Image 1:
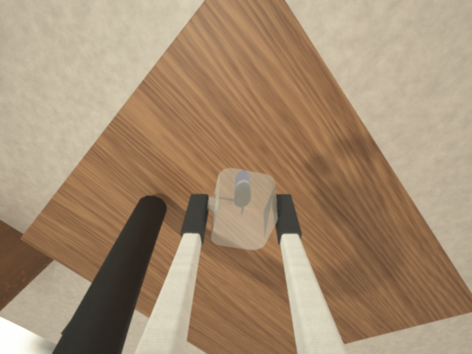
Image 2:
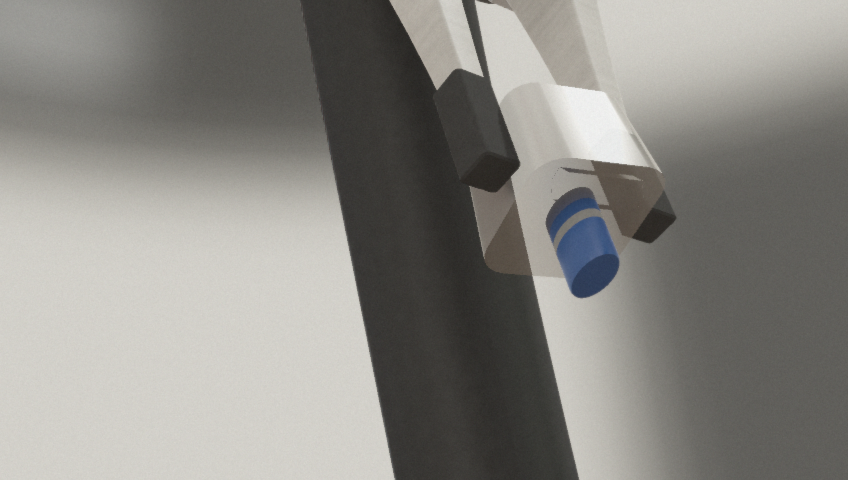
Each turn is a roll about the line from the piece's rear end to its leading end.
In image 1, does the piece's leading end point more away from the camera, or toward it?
Away
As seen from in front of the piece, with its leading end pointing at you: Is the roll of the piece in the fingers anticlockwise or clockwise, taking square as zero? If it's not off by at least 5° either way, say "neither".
Anticlockwise
